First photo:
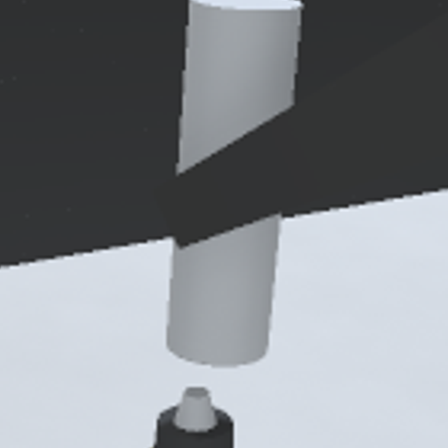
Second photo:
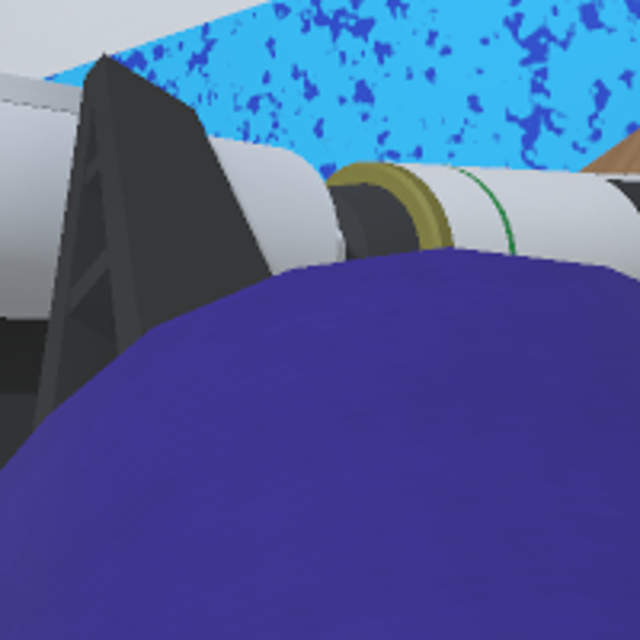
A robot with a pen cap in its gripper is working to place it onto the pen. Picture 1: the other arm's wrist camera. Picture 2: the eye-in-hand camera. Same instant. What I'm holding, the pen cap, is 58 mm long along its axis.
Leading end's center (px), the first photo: [216, 348]
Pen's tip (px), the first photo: [196, 392]
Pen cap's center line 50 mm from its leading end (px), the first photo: [241, 51]
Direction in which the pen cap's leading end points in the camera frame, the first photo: [-0.04, 0.90, 0.44]
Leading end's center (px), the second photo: [269, 234]
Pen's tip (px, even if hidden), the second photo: [285, 250]
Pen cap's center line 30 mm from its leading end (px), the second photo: [60, 213]
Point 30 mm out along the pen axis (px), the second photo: [76, 252]
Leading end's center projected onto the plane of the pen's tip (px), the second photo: [314, 234]
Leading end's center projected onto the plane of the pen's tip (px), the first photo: [214, 384]
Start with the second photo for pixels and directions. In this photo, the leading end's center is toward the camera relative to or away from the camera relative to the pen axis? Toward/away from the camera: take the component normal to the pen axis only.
Toward
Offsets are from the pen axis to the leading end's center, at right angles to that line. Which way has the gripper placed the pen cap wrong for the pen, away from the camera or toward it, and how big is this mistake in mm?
Toward the camera, 4.1 mm.
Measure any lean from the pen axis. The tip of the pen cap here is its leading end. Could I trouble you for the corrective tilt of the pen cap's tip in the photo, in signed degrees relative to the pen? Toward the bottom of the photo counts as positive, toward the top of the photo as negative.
-3.4°
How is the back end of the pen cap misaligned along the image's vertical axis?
Tilted up
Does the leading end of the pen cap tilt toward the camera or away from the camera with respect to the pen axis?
Away
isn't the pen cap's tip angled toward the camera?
no
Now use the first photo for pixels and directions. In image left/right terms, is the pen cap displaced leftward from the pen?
No
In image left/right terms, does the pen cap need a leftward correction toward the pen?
Yes
